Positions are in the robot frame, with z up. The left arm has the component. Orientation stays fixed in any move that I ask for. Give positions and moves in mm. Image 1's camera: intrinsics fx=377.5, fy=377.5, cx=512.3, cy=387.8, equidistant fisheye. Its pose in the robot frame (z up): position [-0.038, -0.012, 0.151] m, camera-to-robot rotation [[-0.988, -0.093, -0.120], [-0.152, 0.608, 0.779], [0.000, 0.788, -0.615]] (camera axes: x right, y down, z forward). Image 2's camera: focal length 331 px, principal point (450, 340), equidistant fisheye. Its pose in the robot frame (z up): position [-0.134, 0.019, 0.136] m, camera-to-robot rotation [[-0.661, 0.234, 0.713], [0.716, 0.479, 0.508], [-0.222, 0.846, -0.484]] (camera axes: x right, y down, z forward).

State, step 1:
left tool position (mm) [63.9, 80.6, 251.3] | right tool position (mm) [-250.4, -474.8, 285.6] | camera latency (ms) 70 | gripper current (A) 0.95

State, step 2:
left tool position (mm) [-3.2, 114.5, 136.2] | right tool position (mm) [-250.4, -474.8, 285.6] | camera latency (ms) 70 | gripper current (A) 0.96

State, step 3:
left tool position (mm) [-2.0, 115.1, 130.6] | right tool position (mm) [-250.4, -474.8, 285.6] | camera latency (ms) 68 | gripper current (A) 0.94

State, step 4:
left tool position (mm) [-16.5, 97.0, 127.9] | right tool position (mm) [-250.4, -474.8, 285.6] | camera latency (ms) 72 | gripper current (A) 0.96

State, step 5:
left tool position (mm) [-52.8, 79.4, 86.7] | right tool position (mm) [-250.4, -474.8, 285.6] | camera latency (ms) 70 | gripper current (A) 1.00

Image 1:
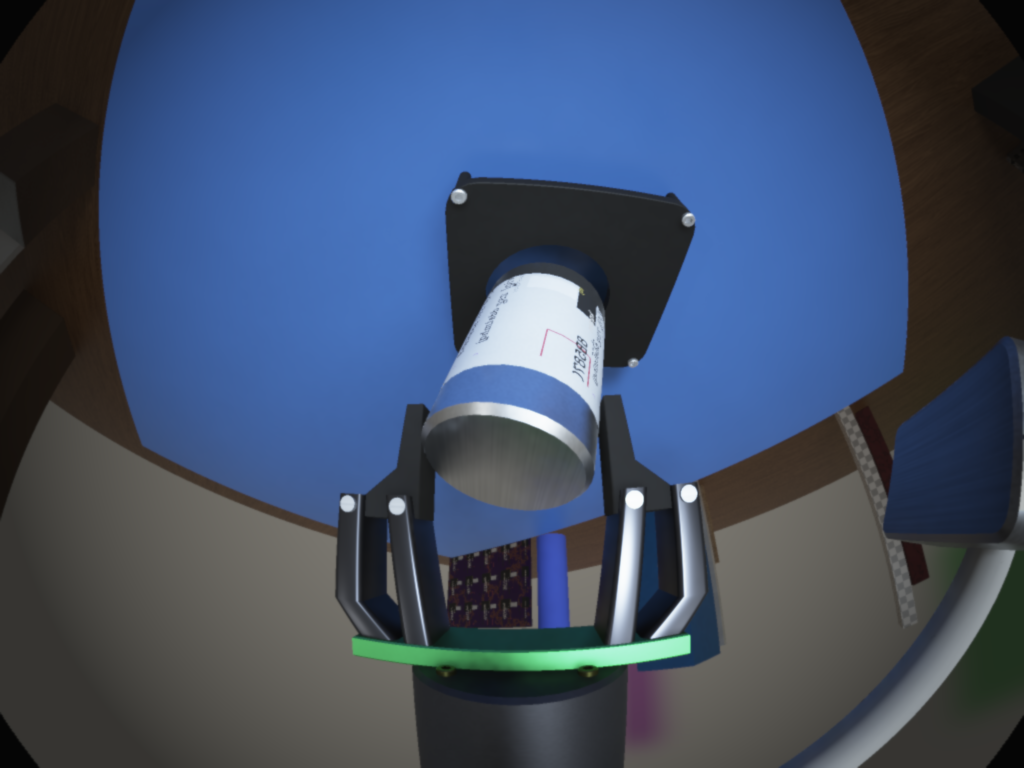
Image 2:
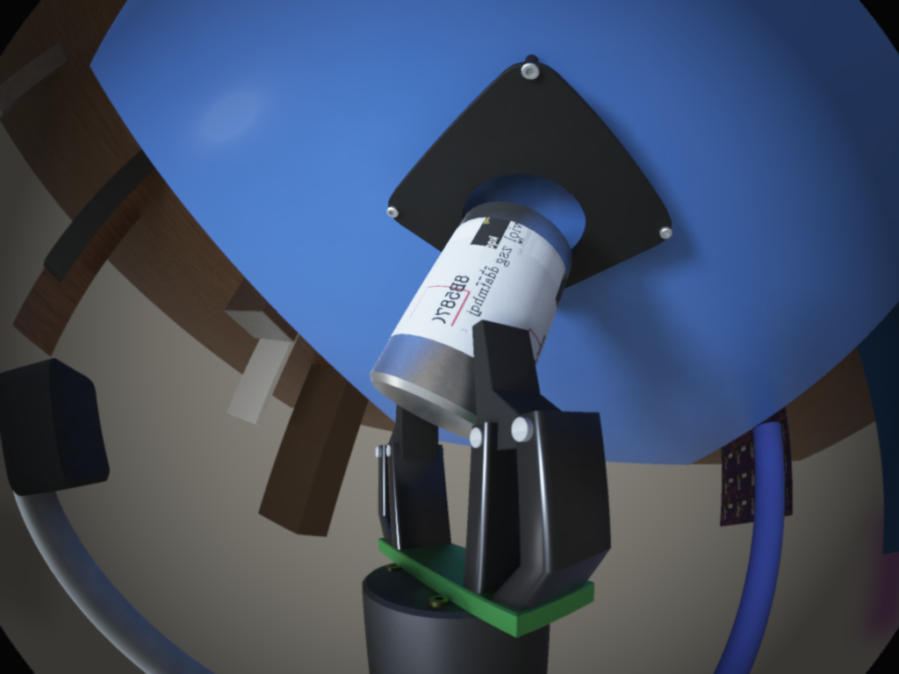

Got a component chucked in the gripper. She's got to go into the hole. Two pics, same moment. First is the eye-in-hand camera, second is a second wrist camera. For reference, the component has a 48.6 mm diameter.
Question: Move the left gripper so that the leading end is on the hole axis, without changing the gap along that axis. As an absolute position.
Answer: [-54.7, 80.4, 86.7]
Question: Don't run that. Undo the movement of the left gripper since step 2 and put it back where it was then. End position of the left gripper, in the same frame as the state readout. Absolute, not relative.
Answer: [-3.2, 114.5, 136.2]
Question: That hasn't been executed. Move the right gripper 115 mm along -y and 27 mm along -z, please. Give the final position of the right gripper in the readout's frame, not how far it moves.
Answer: [-250.4, -589.8, 258.6]
